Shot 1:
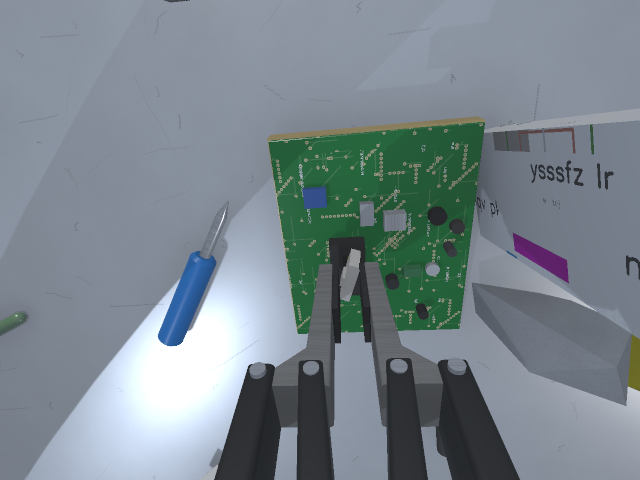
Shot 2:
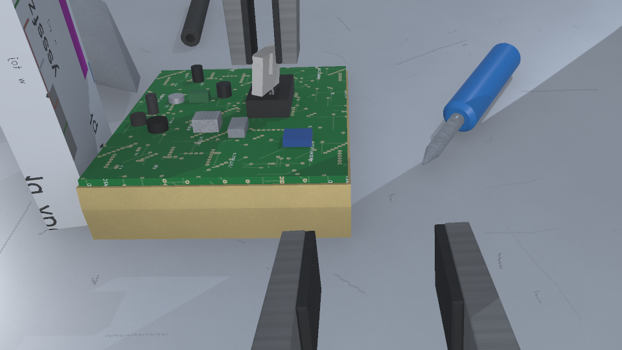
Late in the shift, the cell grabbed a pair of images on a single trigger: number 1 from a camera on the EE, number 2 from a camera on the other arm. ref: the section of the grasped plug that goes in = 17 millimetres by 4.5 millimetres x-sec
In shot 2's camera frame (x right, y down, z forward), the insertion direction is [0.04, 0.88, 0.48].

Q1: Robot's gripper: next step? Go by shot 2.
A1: Tilt the grasped plug's tail end 5.5 deg left, pivoting on its leading end. Turn it 17.7 deg counterclockwise, as seen from its tail end. Shift the grasped plug 2 mm right and 4 mm to the far side. Then push it straight in.

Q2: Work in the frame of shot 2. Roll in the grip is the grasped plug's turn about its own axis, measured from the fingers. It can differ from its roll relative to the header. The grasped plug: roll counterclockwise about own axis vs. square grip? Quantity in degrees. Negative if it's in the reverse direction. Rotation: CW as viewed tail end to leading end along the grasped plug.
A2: -17.7

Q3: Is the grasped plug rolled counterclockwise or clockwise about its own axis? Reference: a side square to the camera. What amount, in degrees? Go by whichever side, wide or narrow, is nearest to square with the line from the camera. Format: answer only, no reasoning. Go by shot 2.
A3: 23.4 deg clockwise
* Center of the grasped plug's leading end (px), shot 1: (351, 264)
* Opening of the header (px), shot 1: (348, 271)
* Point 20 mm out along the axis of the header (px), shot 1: (349, 296)
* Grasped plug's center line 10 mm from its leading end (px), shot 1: (349, 276)
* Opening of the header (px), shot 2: (270, 86)
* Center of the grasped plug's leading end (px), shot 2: (265, 89)
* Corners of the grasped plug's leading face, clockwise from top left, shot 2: (251, 95), (269, 81), (279, 83), (262, 97)
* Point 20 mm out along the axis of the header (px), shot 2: (267, 38)
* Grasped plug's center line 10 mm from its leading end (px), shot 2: (266, 65)
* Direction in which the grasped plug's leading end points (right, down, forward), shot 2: [-0.06, 0.87, 0.48]
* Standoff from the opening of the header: 1 mm
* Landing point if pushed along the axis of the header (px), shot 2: (265, 90)
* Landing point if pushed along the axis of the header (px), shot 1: (351, 263)
